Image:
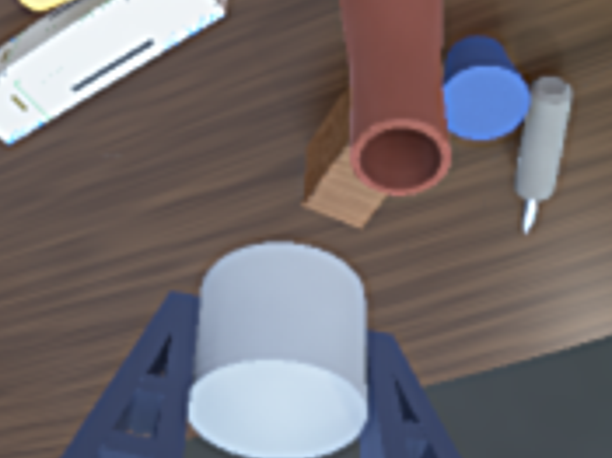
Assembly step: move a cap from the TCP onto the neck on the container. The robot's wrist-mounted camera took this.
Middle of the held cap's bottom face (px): (282, 298)
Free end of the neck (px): (400, 159)
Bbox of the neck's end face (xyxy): [350, 120, 451, 196]
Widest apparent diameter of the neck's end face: 101 px
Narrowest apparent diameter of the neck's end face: 76 px
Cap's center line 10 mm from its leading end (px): (279, 356)
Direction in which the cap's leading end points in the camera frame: [0.04, -0.61, 0.79]
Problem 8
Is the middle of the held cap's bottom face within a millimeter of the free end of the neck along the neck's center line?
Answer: No
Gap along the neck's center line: 35 mm
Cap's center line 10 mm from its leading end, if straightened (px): (278, 356)
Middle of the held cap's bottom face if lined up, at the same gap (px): (408, 324)
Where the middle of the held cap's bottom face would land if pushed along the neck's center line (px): (296, 134)
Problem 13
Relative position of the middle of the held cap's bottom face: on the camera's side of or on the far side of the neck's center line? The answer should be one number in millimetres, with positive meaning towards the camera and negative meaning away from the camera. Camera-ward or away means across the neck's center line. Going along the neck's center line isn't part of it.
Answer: 5
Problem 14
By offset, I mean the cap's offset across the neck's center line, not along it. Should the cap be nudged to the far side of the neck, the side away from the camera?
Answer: Yes
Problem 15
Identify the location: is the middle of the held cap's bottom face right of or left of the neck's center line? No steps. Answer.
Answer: Left
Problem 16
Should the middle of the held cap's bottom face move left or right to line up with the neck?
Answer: Right
